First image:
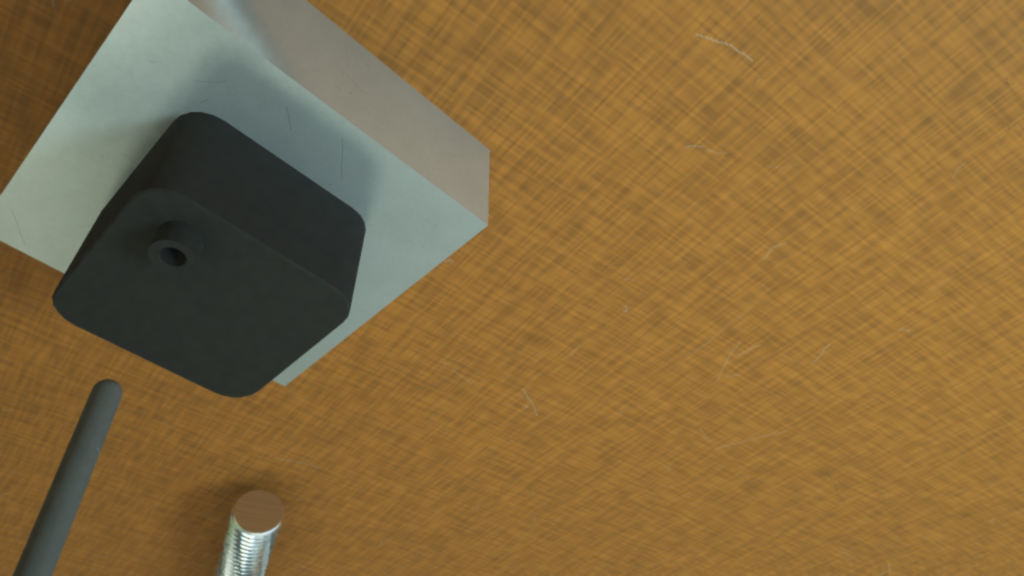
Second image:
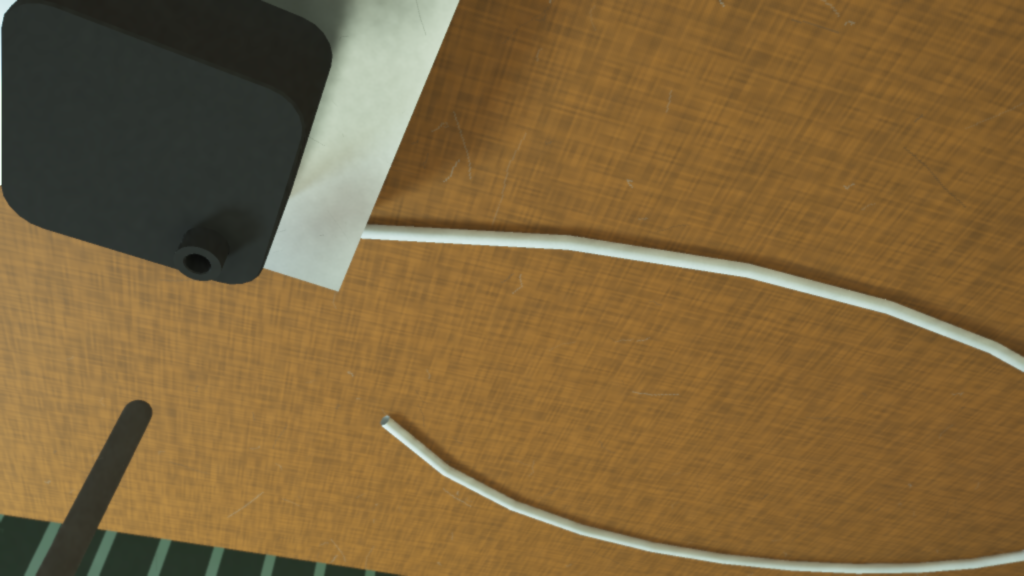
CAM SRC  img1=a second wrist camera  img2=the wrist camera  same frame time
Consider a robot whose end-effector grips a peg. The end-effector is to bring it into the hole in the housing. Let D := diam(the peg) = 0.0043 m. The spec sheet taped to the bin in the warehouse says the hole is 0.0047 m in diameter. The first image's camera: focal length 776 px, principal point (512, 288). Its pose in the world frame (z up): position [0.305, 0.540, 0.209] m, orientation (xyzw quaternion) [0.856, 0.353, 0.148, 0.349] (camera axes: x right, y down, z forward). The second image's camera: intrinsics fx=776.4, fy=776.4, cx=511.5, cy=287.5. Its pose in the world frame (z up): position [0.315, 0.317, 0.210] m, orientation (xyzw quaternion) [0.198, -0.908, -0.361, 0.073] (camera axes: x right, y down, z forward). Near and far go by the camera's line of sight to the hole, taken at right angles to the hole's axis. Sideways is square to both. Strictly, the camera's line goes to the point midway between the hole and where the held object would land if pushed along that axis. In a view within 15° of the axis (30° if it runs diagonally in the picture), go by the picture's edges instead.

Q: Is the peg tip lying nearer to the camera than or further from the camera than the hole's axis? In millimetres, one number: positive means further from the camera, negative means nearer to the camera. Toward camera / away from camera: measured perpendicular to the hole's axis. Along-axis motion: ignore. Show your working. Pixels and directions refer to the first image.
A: The first image: leading end at (111, 382), hole at (172, 257)
The second image: leading end at (142, 403), hole at (197, 264)
Let g be the gap along the axis, d the offset away from the first image's camera, and s the offset to the right in the first image
s ≈ -0.6 mm
In the first image it looks 21.1 mm out along the axis: 0.73 g + 0.68 d = 21.1
In the second image it looks 23.5 mm out along the axis: 0.72 g - 0.65 d + 0.23 s = 23.5
Solving: g = 30.9 mm, d = -2.1 mm
Answer: -2.1
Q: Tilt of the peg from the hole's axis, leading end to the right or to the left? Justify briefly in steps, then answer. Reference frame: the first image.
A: Leading end at (111, 382)
20 mm back along its center line: (63, 500)
If it were straight, that would be at (58, 498)
The difference has a component of 5.6 px to the right
At about 8.07 px/mm, that's 5.6 / 8.07 = 0.7 mm
Its back end leans asin(0.7 / 20) = 2° that way, so its leading end points to the left
Answer: Left
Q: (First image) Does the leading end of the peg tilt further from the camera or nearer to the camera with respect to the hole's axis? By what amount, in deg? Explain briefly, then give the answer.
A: Leading end at (111, 382)
20 mm back along its center line: (63, 500)
If it were straight, that would be at (58, 498)
The difference has a component of 1.4 px further from the camera
At about 3.57 px/mm, that's 1.4 / 3.57 = 0.4 mm
Its back end leans asin(0.4 / 20) = 1° that way, so its leading end points nearer to the camera
Answer: Nearer, 1 degree
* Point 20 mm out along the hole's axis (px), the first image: (135, 338)
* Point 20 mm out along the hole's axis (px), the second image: (160, 343)
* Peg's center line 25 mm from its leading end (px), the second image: (69, 546)
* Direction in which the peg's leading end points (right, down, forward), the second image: [0.04, -0.66, 0.75]
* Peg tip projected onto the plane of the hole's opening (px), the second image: (201, 272)
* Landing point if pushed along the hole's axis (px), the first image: (172, 249)
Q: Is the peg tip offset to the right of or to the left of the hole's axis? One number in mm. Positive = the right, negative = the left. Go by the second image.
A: 1.3
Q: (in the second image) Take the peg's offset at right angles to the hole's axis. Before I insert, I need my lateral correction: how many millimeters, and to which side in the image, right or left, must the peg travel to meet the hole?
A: 1.3 mm, left
